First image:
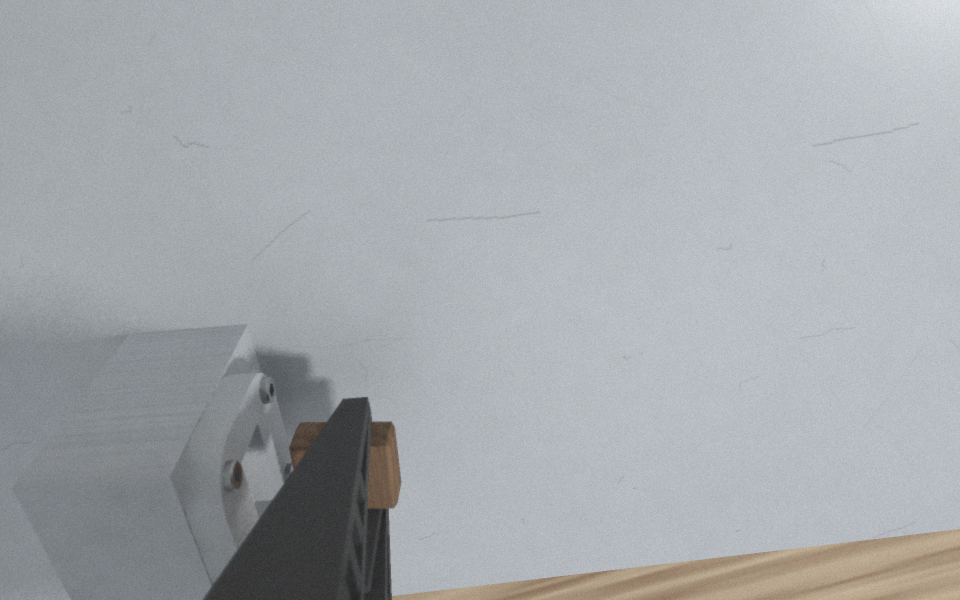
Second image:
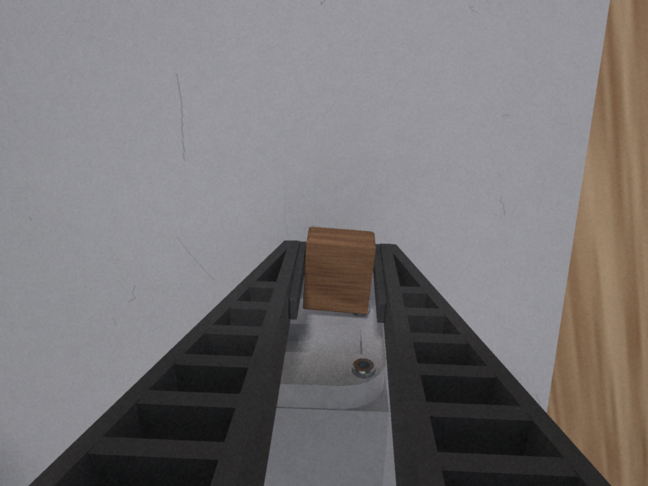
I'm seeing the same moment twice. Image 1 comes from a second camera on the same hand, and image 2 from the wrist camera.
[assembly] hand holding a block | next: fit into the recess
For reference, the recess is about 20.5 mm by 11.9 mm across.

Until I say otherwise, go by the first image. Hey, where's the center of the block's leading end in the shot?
[298, 465]
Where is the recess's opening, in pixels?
[262, 482]
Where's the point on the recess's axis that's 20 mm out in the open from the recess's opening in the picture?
[362, 475]
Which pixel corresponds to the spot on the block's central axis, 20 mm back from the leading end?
[394, 465]
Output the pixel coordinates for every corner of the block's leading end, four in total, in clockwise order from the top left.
[296, 427], [307, 482], [300, 503], [288, 447]
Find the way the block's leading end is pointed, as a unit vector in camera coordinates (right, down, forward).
[-1.00, 0.02, 0.05]
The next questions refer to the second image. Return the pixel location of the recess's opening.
[320, 338]
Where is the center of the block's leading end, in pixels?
[335, 304]
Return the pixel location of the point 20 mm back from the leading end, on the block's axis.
[341, 236]
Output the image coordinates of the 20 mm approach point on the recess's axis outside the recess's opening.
[321, 267]
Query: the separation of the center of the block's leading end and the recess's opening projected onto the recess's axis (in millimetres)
4.8 mm
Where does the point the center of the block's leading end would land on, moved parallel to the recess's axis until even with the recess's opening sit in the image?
[334, 320]
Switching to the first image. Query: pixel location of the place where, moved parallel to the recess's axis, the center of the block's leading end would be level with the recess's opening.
[275, 467]
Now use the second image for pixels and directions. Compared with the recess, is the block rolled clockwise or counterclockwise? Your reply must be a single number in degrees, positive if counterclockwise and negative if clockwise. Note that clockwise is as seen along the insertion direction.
-1
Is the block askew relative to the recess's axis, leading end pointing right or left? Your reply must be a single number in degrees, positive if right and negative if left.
-3
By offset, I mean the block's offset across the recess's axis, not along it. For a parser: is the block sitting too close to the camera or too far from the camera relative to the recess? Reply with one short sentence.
It is too far from the camera.
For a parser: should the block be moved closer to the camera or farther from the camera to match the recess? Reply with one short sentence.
It should be moved closer to the camera.
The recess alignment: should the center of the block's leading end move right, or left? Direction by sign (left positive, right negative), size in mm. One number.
3.5
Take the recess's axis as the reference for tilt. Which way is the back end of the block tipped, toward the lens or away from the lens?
Toward the lens
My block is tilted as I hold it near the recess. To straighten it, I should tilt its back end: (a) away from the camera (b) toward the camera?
a
